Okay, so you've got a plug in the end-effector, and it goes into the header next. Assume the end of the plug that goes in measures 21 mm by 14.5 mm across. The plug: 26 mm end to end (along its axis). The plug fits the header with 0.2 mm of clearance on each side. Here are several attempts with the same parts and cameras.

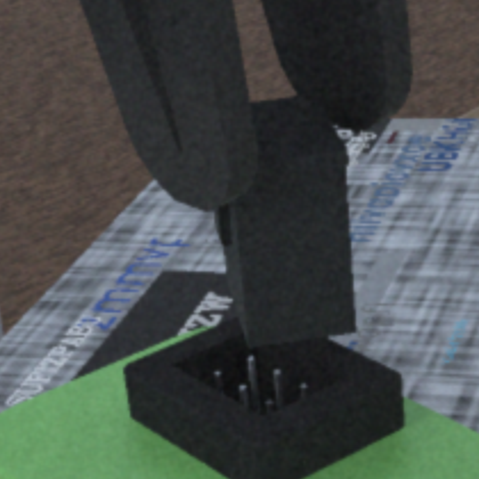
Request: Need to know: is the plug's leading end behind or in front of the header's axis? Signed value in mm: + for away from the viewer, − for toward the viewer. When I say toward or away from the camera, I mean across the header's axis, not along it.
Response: +2.5

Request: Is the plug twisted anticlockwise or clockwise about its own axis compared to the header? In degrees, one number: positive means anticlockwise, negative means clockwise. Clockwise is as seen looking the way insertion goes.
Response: -29

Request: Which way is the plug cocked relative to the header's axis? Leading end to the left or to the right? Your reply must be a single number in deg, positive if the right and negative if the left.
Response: -1

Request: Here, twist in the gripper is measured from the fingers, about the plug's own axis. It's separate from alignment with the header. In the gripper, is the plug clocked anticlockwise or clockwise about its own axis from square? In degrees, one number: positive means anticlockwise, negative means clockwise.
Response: -29

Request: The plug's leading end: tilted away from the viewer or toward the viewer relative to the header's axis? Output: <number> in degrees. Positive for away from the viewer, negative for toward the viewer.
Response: +1

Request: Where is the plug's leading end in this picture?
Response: [289, 307]

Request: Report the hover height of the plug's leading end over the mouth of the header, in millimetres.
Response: 7.8 mm

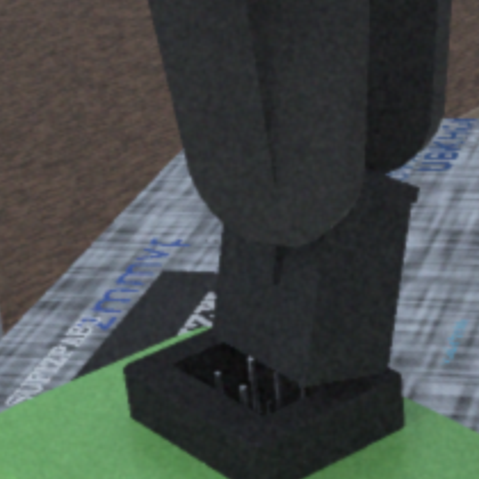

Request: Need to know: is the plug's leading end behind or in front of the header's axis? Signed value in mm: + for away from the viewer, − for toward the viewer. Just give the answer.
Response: -0.6

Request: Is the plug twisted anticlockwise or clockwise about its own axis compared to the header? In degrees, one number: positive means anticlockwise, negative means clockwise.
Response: 0

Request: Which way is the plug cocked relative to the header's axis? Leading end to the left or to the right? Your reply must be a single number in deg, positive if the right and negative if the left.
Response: -12

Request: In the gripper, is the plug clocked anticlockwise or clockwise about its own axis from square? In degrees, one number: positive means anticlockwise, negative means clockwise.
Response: -24

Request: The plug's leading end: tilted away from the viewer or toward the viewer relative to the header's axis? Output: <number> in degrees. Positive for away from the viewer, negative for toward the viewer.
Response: -7

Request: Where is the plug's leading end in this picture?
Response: [298, 354]

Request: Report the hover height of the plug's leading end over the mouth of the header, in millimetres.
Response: 2.0 mm

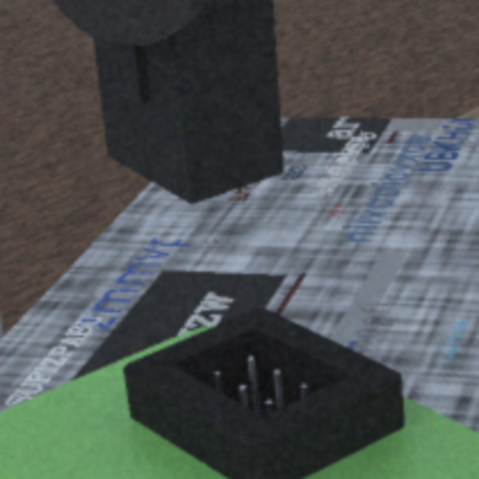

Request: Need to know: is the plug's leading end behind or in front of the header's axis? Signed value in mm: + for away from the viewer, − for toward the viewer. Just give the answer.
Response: +4.8

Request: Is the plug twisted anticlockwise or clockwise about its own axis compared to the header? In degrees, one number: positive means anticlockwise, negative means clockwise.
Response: -3

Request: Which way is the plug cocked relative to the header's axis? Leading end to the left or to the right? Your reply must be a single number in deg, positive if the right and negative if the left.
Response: -2

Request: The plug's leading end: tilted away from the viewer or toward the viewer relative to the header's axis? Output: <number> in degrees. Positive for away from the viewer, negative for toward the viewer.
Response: +3

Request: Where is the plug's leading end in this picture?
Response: [194, 165]

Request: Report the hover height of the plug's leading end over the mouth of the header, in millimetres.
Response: 29.1 mm

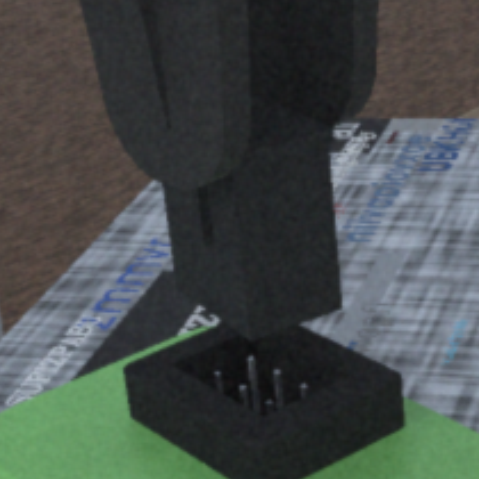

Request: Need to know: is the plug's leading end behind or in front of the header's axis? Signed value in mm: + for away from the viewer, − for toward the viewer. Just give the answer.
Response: +4.7

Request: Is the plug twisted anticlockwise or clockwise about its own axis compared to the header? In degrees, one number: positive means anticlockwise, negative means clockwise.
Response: -7

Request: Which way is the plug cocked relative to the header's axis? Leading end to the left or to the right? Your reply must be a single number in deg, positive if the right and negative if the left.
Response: 0

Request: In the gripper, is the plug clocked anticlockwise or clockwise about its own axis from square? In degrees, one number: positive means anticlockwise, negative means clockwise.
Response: -14

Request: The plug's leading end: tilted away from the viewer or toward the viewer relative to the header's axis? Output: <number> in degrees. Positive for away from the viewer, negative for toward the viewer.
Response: 0

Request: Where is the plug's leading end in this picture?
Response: [257, 300]

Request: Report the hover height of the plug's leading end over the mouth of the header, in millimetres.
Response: 8.3 mm
